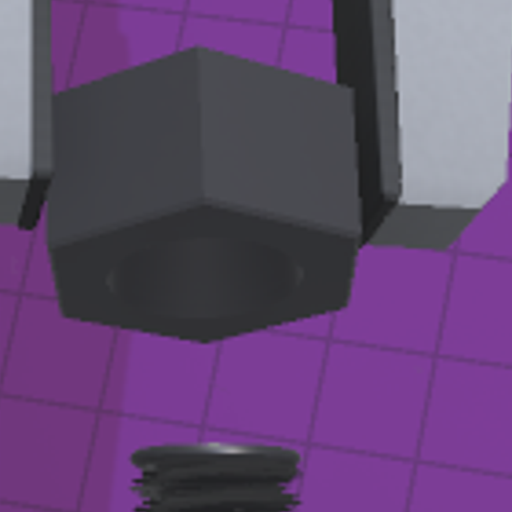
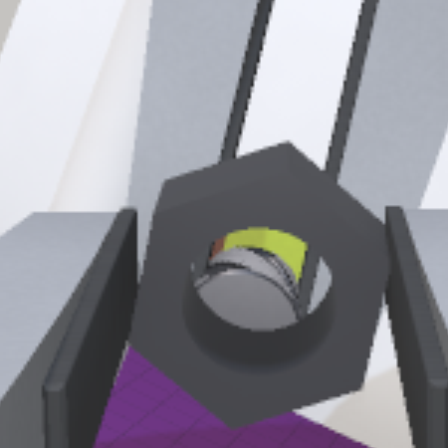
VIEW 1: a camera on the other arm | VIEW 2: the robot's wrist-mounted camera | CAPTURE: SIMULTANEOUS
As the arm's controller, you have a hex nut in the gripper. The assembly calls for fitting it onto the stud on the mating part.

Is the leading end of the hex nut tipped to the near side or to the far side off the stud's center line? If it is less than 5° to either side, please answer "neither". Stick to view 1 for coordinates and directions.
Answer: near side
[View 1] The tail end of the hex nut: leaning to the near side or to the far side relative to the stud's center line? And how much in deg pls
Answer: 13° to the far side
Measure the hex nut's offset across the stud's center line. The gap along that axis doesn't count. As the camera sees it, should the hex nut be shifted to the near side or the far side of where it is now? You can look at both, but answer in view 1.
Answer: the far side
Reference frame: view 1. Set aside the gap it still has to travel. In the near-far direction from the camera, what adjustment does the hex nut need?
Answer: Move it farther from the camera.
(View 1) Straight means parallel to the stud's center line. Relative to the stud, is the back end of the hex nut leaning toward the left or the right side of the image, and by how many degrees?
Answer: Toward the left side, 2 degrees
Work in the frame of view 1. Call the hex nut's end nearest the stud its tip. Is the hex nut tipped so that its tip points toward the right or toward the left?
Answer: Its tip points toward the right.
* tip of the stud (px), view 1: (215, 452)
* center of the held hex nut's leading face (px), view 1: (204, 280)
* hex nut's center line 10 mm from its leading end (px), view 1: (199, 138)
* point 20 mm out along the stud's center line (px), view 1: (216, 159)
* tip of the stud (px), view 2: (239, 332)
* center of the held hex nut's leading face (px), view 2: (262, 262)
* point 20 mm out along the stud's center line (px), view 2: (231, 366)
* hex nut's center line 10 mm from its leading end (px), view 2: (259, 302)
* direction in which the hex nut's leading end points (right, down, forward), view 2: [-0.01, -0.22, 0.98]
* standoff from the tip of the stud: 10 mm
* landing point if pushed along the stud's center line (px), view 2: (263, 252)
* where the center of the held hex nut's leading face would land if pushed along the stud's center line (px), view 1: (204, 439)
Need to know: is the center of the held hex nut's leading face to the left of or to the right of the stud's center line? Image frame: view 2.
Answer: right
